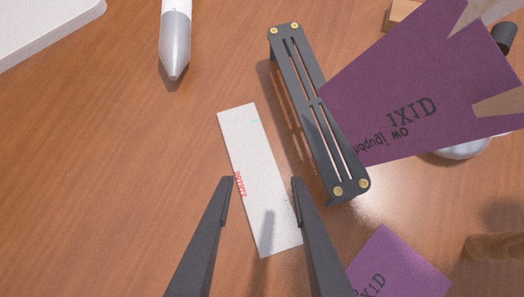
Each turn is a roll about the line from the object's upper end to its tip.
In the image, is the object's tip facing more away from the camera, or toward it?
away
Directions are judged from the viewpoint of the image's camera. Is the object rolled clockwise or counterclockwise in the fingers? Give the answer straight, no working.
counterclockwise
